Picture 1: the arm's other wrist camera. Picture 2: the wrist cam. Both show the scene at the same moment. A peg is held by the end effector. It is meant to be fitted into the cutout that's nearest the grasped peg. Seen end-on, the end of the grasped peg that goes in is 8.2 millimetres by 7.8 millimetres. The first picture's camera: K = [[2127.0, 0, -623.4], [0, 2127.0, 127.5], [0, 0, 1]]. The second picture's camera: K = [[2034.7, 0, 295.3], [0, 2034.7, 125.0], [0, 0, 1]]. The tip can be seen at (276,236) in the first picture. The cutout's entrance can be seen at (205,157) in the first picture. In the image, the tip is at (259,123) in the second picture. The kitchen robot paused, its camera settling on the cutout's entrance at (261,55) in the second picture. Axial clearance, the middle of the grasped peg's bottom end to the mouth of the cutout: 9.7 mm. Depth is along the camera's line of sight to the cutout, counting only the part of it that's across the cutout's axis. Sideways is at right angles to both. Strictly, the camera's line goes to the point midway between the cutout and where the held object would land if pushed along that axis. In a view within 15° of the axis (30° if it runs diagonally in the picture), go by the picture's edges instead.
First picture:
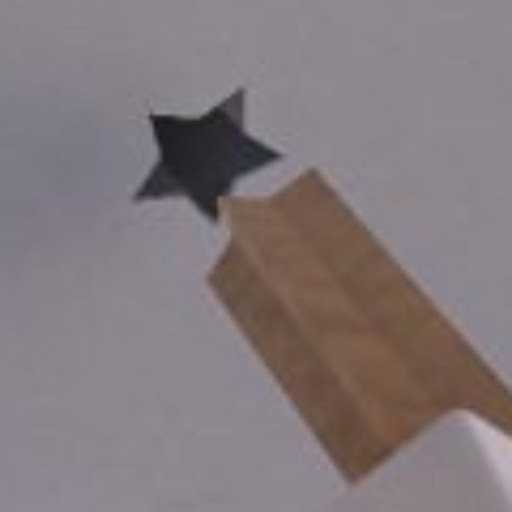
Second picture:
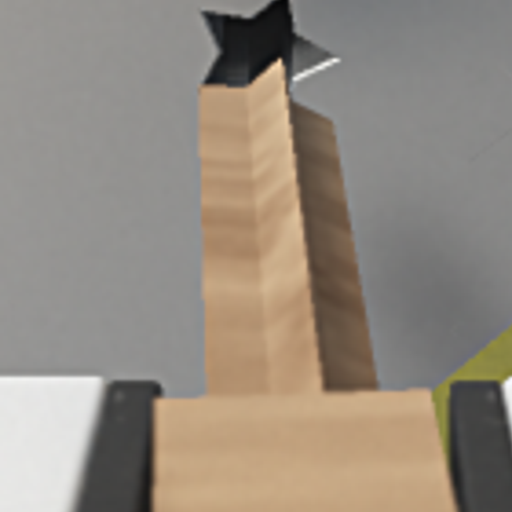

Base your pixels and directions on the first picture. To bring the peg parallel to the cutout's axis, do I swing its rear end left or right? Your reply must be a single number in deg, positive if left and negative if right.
-2

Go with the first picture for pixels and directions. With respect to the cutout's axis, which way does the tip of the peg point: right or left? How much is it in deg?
2° right

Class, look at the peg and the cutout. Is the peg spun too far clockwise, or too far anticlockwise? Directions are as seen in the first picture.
anticlockwise

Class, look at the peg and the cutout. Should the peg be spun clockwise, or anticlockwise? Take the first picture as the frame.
clockwise

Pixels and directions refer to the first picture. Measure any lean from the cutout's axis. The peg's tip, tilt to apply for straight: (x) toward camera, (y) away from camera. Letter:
x

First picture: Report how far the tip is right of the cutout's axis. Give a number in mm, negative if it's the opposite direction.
0.0

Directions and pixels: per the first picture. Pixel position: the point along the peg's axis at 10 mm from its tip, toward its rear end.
(351,330)

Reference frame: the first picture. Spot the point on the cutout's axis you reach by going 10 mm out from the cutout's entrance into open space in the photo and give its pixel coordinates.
(280,238)

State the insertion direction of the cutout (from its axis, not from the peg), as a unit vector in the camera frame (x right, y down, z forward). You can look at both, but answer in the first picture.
[-0.05, -0.42, 0.90]

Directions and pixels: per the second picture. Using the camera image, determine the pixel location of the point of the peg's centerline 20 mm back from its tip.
(274,289)

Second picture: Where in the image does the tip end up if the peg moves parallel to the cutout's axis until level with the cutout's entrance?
(262,54)

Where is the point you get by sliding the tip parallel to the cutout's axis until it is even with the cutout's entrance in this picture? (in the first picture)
(204,157)

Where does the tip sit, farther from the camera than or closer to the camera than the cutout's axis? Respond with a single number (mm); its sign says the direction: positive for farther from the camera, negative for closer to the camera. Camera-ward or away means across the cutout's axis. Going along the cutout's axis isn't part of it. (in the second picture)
0.0

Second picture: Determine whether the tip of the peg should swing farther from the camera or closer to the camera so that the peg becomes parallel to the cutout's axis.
closer

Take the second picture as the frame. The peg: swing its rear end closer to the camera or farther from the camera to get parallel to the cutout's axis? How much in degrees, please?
2° farther
